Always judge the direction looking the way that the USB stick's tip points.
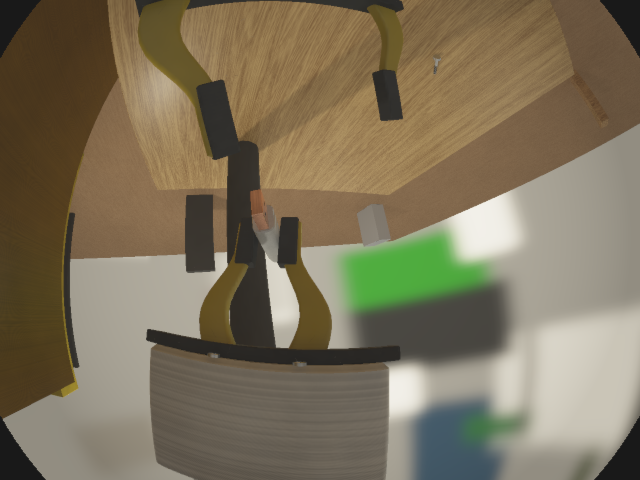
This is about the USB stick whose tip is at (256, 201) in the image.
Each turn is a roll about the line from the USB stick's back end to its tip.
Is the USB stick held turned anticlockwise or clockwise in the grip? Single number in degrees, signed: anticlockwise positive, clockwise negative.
-12
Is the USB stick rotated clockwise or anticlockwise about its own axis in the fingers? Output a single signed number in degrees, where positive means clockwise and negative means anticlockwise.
12
